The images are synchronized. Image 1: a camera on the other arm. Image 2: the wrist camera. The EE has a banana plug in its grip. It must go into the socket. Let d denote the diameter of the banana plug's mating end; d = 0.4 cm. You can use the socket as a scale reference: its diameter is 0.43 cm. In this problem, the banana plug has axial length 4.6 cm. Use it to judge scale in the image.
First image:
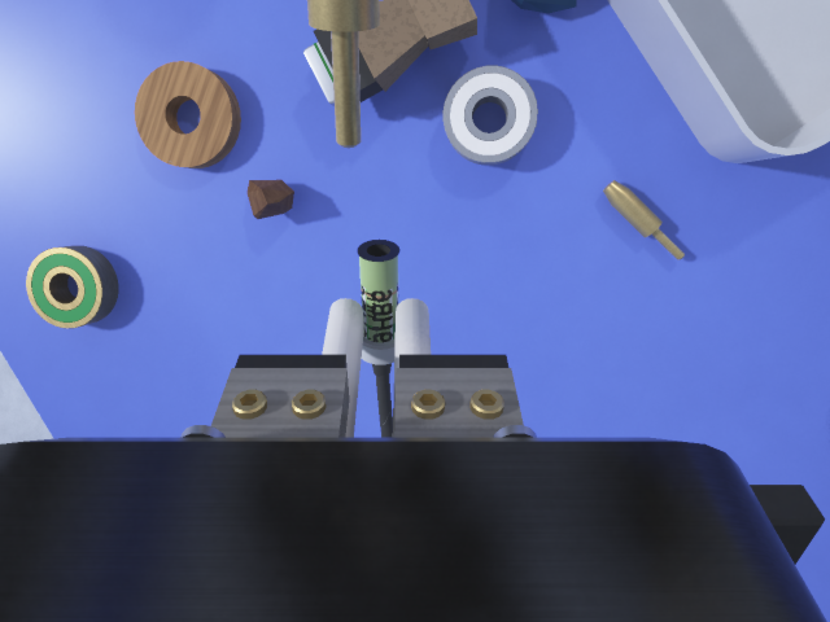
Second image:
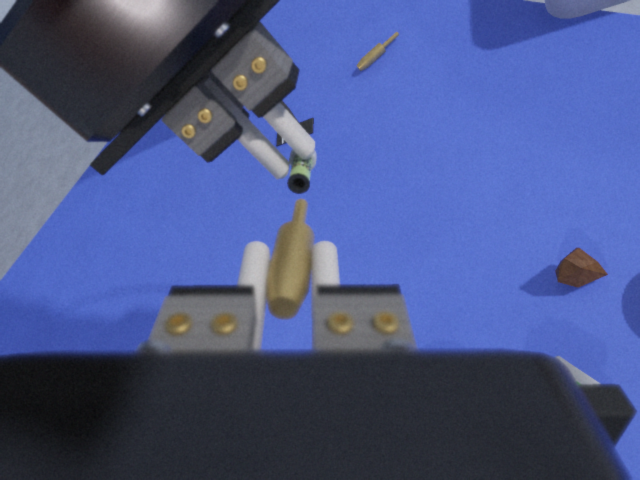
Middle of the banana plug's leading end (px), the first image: (348, 144)
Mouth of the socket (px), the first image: (378, 250)
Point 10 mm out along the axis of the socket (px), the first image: (377, 200)
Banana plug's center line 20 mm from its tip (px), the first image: (343, 8)
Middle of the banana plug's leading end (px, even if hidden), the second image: (301, 203)
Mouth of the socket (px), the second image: (298, 183)
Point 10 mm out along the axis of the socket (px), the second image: (296, 197)
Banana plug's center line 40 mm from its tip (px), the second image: (286, 290)
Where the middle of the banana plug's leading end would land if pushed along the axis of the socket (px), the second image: (305, 174)
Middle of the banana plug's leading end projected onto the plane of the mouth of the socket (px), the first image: (355, 253)
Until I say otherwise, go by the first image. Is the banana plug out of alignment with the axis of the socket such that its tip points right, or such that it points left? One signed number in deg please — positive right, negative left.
-1
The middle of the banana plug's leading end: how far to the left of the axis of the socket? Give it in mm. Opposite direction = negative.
4
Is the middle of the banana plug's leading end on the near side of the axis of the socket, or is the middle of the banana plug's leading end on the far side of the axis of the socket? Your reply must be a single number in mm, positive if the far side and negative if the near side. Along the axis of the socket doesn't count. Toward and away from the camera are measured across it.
-1
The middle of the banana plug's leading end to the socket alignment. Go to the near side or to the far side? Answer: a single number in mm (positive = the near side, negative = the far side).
-1
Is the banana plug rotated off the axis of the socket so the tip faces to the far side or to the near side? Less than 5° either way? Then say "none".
none
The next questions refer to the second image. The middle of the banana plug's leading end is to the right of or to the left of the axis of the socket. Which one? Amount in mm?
Right, 2 mm
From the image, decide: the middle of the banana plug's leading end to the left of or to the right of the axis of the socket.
Right
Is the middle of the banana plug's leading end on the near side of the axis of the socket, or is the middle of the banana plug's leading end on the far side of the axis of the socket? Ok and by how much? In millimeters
Near side, 4 mm
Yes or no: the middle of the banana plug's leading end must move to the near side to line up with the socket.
No
